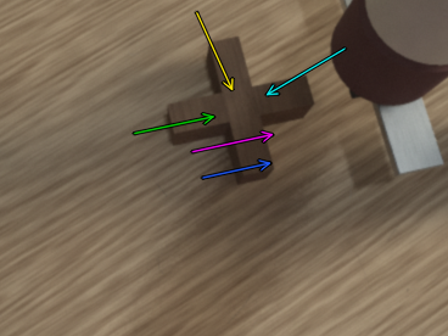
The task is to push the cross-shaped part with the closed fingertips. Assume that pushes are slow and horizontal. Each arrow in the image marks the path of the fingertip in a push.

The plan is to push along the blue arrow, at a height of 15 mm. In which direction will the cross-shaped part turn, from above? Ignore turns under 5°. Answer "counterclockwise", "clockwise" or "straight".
counterclockwise
